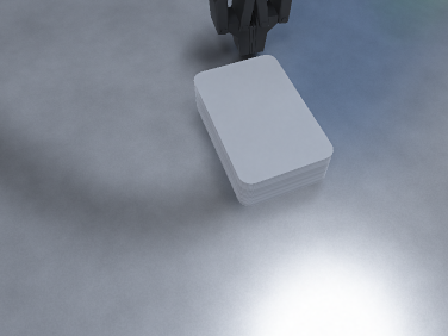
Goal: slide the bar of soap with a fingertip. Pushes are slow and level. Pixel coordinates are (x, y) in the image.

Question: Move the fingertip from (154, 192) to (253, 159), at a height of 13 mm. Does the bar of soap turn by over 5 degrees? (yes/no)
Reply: yes

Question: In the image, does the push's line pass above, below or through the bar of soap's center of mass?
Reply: Below it

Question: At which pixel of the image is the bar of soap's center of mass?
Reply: (258, 125)

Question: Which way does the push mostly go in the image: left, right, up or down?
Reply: right
